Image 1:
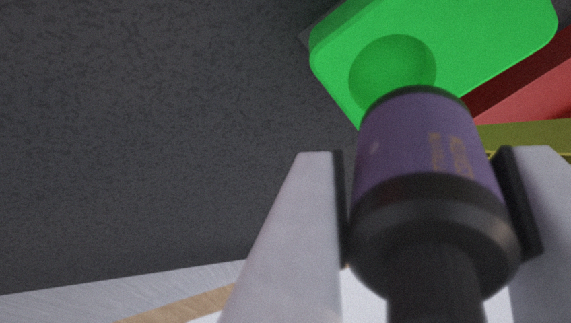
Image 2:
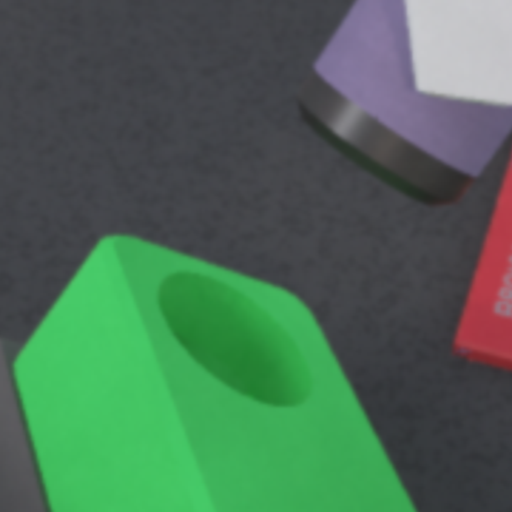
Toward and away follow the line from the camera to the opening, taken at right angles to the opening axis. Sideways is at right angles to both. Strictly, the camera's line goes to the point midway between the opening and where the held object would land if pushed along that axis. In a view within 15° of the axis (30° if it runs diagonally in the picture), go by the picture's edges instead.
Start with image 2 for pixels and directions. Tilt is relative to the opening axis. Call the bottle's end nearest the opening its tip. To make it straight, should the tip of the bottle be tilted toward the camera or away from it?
The tip should be tilted 9° away from the camera.

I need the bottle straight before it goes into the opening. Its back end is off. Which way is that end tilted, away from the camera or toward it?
Away from the camera.

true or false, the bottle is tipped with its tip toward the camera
true

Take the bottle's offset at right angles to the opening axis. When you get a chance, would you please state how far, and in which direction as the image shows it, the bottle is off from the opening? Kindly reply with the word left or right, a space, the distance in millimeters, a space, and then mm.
left 1.4 mm

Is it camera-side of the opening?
No.

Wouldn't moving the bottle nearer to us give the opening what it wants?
Yes

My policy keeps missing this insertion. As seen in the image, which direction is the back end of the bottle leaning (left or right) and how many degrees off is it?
Left, 4 degrees

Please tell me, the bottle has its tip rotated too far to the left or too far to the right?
Too far to the right.
